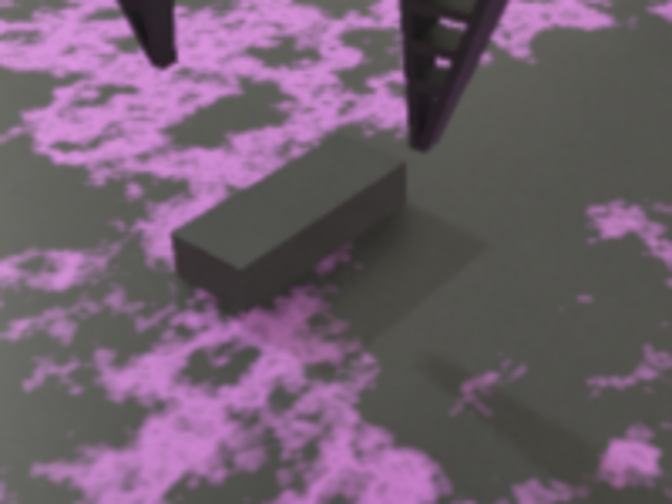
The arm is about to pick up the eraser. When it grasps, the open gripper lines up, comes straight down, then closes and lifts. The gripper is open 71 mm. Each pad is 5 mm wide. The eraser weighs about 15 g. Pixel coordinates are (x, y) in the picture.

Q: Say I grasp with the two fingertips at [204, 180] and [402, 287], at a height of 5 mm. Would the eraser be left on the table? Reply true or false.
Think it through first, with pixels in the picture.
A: Way in: clear.
The fingers overlap it by 8 mm from their tips.
Width at the pads: 23 mm
Once gripped, the pads press on it head-on.
Weight: about 15 g
Center of mass: [296, 215], 3 mm horizontally from the middle of where it's gripped
The pads can hold that.
Answer: false
